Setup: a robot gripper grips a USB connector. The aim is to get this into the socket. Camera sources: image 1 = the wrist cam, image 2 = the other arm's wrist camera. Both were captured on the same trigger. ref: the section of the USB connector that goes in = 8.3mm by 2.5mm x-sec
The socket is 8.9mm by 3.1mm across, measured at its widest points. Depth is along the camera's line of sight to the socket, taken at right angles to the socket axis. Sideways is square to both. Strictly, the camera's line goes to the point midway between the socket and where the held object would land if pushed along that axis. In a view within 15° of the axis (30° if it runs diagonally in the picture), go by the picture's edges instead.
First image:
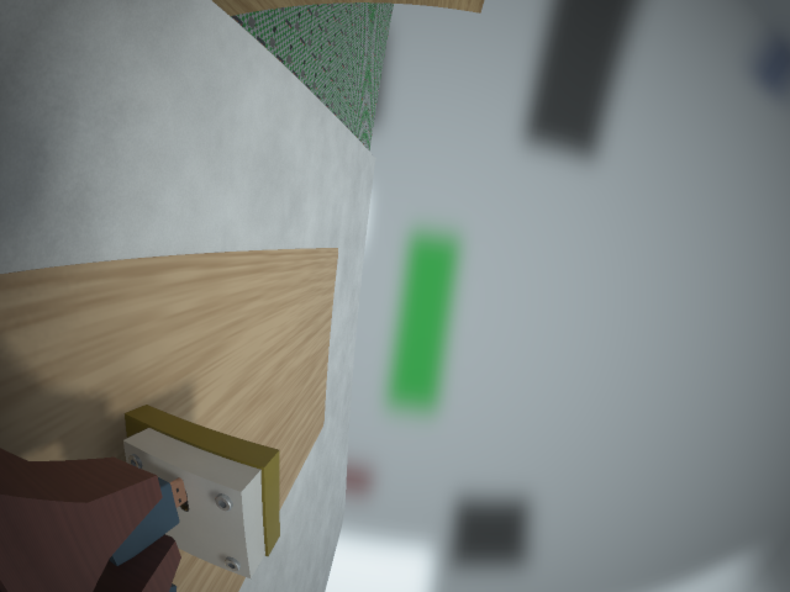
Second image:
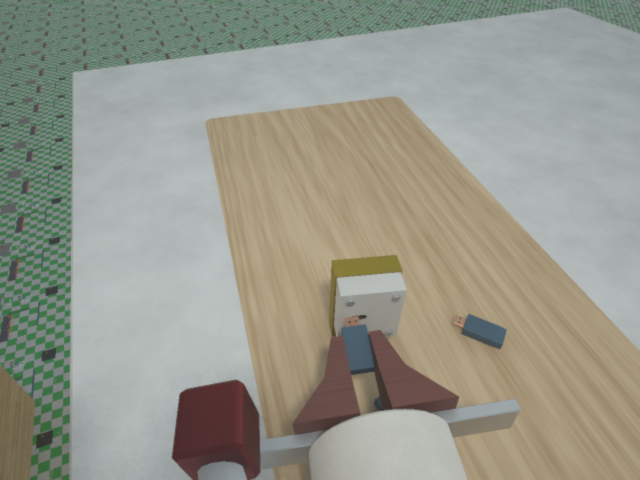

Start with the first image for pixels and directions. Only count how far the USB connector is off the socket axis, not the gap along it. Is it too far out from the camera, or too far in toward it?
Too far in toward the camera, 3.9 mm.
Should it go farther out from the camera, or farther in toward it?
Farther out from the camera, 3.9 mm.
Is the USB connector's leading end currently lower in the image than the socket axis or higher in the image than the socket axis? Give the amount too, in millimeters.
2.1 mm higher
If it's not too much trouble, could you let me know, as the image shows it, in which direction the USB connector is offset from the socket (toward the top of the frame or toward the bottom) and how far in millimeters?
Toward the top of the frame, 2.1 mm
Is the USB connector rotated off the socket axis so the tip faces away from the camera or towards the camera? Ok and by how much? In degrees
4 degrees towards
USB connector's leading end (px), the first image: (182, 489)
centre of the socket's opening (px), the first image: (182, 498)
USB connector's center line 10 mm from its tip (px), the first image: (160, 503)
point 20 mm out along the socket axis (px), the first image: (143, 533)
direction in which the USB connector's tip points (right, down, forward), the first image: [0.13, 0.02, 0.99]
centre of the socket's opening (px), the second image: (358, 317)
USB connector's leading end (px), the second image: (351, 317)
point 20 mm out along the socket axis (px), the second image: (365, 347)
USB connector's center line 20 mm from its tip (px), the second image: (357, 349)
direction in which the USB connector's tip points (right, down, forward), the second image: [-0.13, -0.76, 0.64]
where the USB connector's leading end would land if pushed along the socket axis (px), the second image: (351, 317)
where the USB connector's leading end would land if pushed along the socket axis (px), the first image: (183, 488)
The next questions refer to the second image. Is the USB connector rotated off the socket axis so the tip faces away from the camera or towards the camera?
towards
